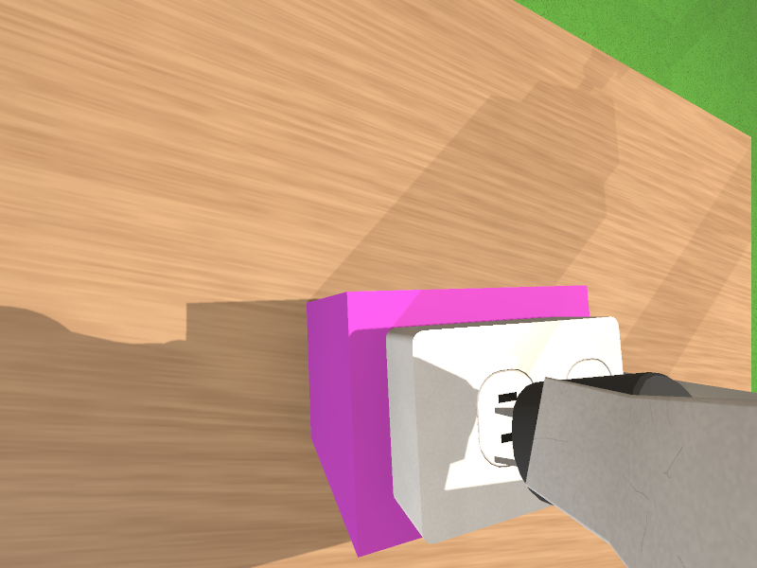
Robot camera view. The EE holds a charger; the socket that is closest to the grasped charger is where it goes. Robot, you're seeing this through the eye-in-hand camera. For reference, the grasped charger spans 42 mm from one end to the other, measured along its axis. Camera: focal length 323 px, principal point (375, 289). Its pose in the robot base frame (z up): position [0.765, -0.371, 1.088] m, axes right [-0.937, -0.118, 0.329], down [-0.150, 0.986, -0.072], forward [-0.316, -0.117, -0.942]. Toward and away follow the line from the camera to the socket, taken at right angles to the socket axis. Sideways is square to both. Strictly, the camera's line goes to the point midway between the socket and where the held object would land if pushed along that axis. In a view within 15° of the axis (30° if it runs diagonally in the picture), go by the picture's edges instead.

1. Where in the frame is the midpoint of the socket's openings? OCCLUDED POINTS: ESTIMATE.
(509, 417)

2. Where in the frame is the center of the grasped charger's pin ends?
(502, 435)

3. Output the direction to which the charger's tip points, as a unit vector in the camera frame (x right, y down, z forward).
[-0.42, 0.32, 0.85]

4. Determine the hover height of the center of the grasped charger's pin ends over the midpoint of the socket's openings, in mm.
10 mm

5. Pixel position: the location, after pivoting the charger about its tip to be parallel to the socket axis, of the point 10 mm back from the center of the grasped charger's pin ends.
(529, 449)

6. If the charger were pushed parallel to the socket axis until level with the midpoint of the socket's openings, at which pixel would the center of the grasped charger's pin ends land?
(478, 424)

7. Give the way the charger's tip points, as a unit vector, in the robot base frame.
[0.08, 0.26, -0.96]

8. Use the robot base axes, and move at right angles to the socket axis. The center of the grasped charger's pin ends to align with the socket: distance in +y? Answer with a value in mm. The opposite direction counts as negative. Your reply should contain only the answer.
-2

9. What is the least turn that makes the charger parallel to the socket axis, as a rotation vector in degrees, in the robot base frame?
[-15, 5, 0]

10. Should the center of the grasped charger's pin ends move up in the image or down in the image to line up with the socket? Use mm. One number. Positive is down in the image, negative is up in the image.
-6

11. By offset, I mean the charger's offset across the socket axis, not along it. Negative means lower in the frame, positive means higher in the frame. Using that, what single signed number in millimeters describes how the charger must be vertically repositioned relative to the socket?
+6 mm

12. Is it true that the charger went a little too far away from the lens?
No

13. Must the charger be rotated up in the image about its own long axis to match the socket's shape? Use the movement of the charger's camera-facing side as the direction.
no

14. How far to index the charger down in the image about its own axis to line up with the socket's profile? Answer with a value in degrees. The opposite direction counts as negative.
19
